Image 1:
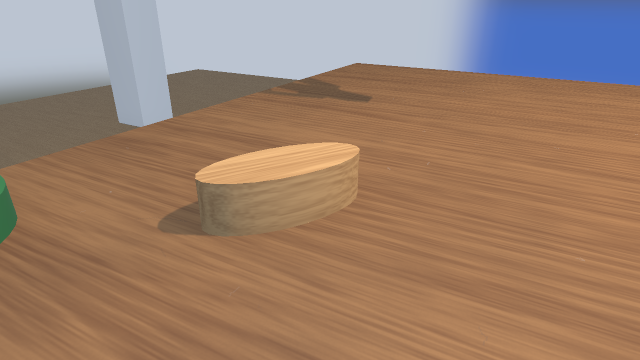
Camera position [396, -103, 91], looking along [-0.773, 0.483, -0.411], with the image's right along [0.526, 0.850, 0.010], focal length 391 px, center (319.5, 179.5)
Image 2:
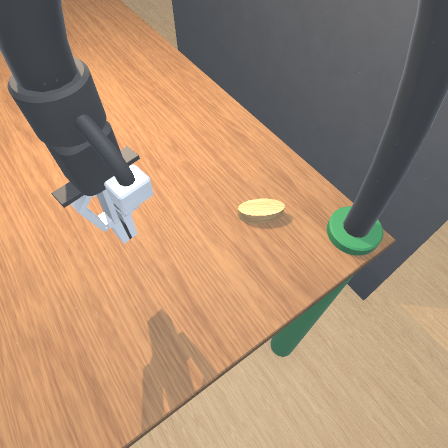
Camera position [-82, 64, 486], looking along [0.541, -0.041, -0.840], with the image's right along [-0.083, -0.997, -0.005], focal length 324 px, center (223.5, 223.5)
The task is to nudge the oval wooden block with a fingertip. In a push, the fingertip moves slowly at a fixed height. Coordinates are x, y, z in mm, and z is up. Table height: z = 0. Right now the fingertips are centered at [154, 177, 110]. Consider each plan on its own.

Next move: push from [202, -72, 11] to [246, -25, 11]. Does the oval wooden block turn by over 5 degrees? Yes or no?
Yes

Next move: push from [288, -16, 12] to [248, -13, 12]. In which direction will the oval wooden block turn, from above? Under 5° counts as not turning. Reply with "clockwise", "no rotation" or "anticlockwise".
anticlockwise

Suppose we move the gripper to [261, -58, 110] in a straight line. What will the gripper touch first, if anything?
Nothing

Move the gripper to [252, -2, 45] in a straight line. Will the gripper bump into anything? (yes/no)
no

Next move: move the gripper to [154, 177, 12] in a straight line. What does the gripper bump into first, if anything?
Nothing
